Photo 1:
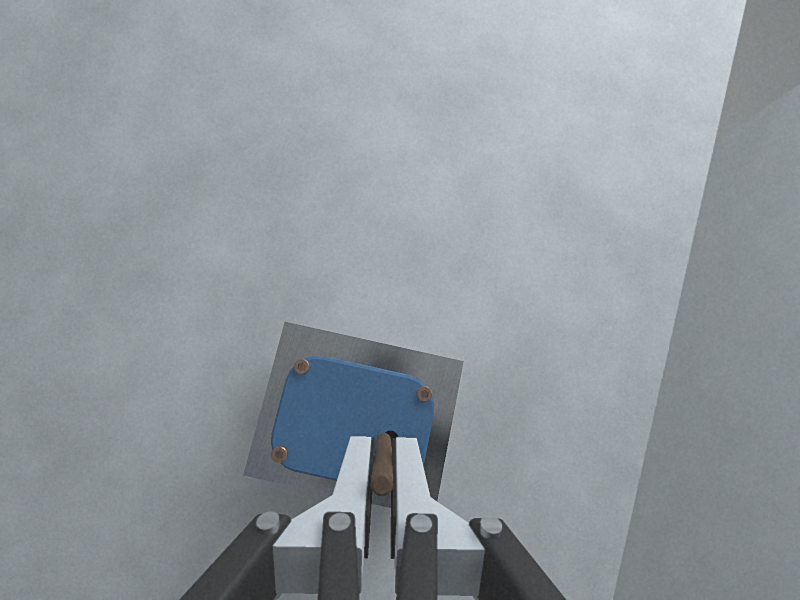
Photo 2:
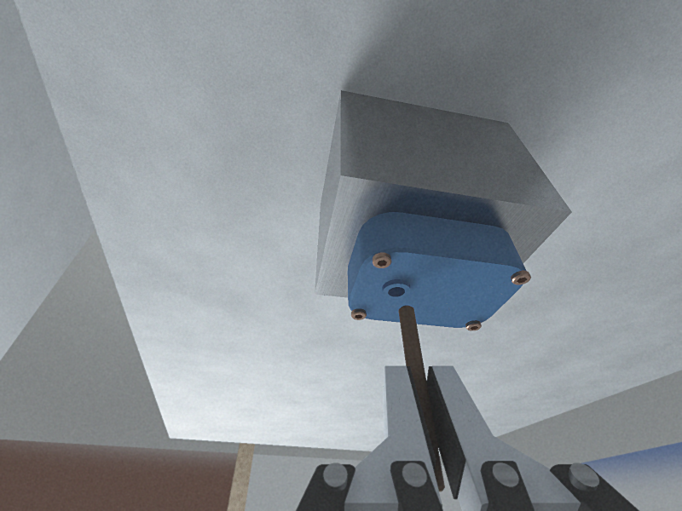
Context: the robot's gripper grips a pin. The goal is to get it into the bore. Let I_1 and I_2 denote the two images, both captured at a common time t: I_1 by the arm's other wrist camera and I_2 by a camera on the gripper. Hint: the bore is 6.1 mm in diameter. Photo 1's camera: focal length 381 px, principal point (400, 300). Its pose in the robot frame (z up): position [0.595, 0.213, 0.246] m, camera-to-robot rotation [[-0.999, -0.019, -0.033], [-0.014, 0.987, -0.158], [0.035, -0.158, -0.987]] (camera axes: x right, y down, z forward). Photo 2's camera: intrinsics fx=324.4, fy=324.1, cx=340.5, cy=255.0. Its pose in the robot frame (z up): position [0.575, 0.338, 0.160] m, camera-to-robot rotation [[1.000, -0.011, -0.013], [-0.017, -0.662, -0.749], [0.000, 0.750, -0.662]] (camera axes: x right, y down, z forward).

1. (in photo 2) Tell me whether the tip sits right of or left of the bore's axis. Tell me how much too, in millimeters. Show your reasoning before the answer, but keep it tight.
Tip at (406, 308), bore at (396, 292)
Gap along the axis ≈ 6.4 mm
Pushed straight in, it lands at (403, 293)
Its miss has a component of 6.9 px right
Scale that way ≈ 2.82 px/mm
Offset = 6.9 / 2.82 = 2.4 mm
Answer: 2.4 mm right
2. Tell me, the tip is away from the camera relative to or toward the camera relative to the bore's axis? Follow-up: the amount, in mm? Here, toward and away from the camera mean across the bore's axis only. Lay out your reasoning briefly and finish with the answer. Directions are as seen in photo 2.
Tip at (406, 308), bore at (396, 292)
Gap along the axis ≈ 6.4 mm
Pushed straight in, it lands at (403, 293)
Its miss has a component of 1.9 px away from the camera
Scale that way ≈ 1.58 px/mm
Offset = 1.9 / 1.58 = 1.2 mm
Answer: 1.2 mm away
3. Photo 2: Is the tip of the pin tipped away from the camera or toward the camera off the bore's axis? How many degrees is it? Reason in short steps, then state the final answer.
If it were straight, the pin would be seen about 59° from end-on
It's seen about 59° from end-on
Its rear end leans 59 - 59 = 0°
Answer: 0°
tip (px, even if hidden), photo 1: (383, 440)
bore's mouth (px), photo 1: (390, 438)
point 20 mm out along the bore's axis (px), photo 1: (391, 450)
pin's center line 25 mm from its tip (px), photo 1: (382, 456)
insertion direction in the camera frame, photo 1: [-0.04, 0.16, 0.99]
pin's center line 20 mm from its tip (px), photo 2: (414, 364)
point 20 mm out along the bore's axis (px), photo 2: (403, 343)
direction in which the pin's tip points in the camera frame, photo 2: [0.00, -0.75, 0.66]
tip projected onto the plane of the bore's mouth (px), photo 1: (383, 436)
